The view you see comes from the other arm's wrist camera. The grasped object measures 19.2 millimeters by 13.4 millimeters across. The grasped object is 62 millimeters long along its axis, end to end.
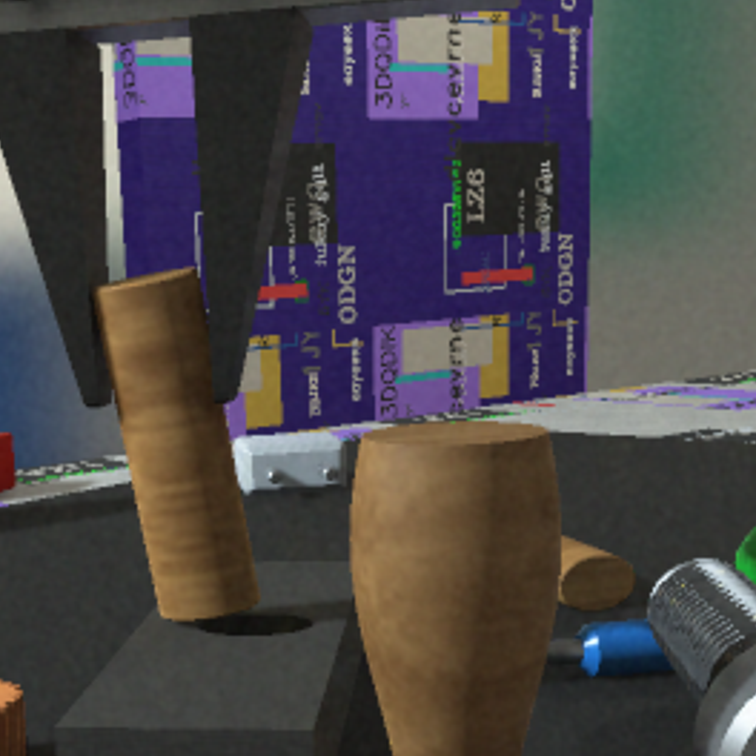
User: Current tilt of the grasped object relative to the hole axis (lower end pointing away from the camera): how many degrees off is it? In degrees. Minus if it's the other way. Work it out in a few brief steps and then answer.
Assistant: If it were straight, the grasped object would be seen about 76° from end-on
It's seen about 72° from end-on
Its upper end leans 76 - 72 = 4° closer to the camera, so its lower end points farther from the camera
Answer: 4
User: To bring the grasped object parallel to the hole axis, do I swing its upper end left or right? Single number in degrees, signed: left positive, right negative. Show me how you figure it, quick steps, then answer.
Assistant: Lower end at x=210, y=608
50 mm back along its center line: x=157, y=343
If it were straight, that would be at x=197, y=336
The difference has a component of 39.6 px left
At about 5.63 px/mm, that's 39.6 / 5.63 = 7.0 mm
Its upper end leans asin(7.0 / 50) = 8° that way, so its lower end points right
Answer: -8
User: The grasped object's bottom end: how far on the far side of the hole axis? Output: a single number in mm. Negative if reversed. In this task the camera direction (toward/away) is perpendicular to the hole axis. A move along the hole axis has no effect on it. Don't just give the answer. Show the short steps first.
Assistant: Lower end at x=210, y=608, hole at x=254, y=624
Gap along the axis ≈ 2.8 mm
Pushed straight in, it lands at x=211, y=622
Its miss has a component of 3.7 px farther from the camera
Scale that way ≈ 1.33 px/mm
Offset = 3.7 / 1.33 = 2.8 mm
Answer: 2.8
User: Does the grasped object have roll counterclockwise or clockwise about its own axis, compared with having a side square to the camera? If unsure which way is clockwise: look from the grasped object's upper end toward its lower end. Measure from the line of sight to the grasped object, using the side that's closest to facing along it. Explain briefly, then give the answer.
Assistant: Across its lower end, its midline runs from x=164, y=613 to x=257, y=602
Square to the camera, that would run from x=163, y=617 to x=257, y=598
So it's rolled about 14° clockwise
Answer: clockwise
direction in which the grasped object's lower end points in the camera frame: [0.19, 0.93, 0.31]
